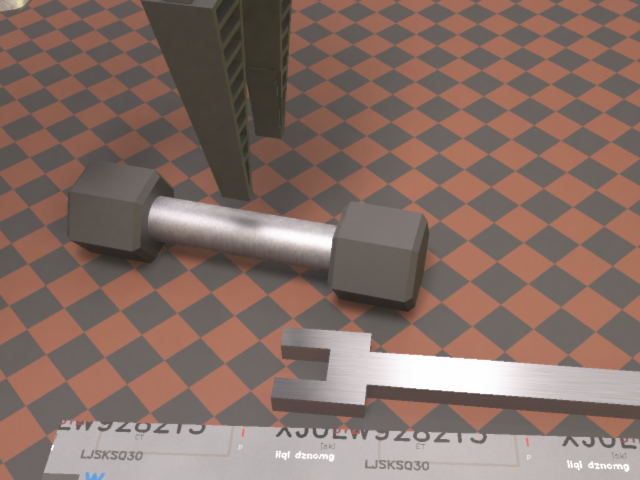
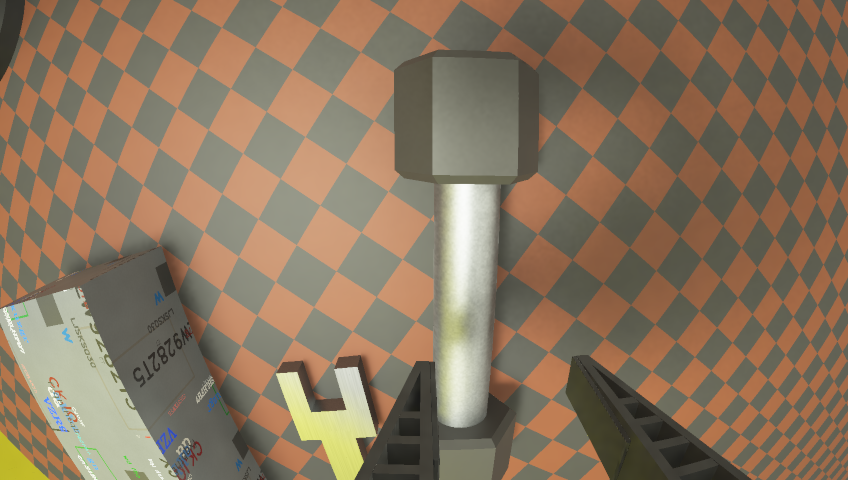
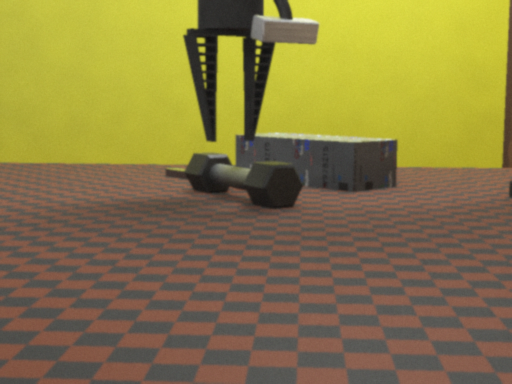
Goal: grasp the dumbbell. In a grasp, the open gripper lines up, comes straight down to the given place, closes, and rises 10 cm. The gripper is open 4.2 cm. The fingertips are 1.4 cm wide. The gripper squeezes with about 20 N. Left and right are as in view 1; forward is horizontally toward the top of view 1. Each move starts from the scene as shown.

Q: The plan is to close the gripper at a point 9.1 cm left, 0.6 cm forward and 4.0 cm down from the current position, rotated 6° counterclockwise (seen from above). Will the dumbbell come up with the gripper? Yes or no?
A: No

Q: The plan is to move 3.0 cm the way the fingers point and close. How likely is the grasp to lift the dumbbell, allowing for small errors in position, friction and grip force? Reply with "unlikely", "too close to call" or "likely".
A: unlikely

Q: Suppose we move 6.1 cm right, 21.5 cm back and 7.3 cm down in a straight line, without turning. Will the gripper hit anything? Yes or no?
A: Yes

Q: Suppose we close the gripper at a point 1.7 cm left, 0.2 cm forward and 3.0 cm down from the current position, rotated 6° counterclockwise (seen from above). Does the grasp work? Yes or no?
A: No

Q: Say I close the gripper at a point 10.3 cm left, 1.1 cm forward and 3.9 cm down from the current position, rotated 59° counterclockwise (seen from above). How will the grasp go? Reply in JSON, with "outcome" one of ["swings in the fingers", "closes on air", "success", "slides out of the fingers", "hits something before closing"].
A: {"outcome": "hits something before closing"}
